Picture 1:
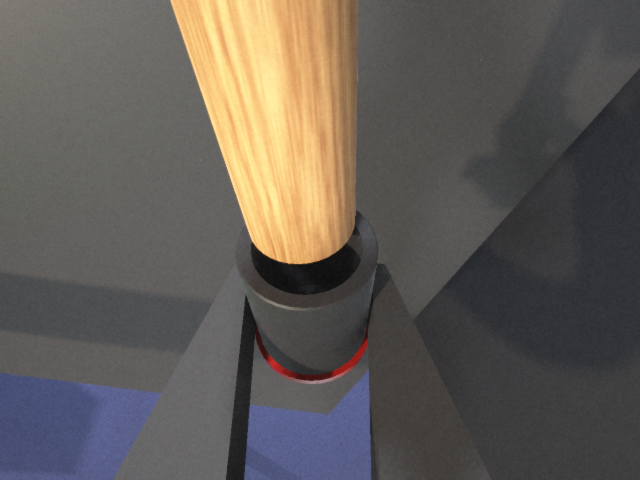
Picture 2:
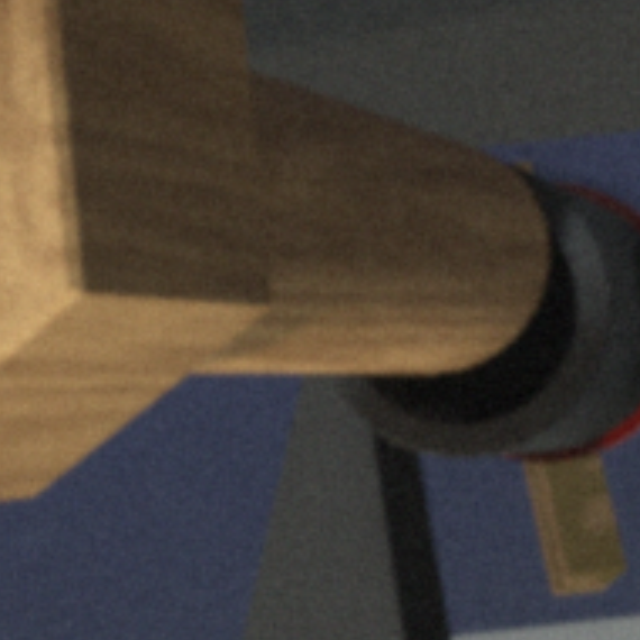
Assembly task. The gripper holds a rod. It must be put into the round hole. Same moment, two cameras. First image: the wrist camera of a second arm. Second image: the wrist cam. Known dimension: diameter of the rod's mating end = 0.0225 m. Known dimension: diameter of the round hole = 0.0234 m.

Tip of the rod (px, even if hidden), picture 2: [438, 257]
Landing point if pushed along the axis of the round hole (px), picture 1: [302, 226]
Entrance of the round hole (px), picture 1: [307, 245]
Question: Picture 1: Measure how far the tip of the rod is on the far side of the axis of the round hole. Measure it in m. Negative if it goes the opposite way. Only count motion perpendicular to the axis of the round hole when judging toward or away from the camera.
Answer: 0.0052
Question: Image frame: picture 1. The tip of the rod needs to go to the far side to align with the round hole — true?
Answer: No
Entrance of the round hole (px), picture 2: [456, 307]
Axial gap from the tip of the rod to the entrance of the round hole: 0.0005 m
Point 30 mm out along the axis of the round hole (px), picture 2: [362, 291]
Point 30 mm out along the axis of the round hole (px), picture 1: [297, 125]
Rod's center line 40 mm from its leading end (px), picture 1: [273, 37]
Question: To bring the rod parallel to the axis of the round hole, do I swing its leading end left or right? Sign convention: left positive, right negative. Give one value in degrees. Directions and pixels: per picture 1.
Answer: 2
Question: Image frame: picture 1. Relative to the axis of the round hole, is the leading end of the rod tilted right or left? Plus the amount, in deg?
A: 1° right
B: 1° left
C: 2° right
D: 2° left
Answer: C
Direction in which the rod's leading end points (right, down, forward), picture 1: [0.04, 0.58, 0.81]
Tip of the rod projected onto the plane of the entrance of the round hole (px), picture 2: [440, 258]
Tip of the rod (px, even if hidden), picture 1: [302, 225]
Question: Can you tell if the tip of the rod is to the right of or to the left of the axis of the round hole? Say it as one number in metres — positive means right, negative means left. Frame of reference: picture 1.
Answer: -0.0006
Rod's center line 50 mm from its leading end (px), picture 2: [230, 222]
